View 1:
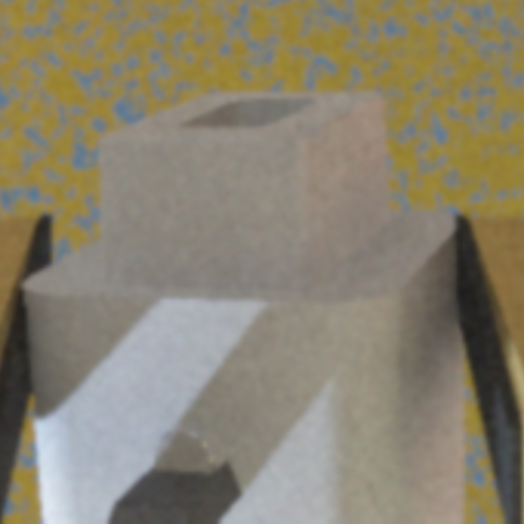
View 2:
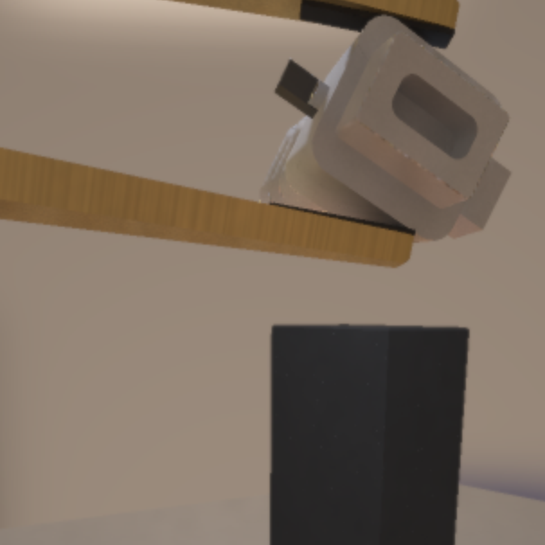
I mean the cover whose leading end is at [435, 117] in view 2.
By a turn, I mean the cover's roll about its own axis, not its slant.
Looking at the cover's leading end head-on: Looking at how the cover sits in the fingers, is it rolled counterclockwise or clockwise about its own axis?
clockwise

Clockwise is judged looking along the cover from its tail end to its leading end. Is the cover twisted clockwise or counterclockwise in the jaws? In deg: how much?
18 deg counterclockwise

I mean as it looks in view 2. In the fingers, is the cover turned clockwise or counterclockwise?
clockwise
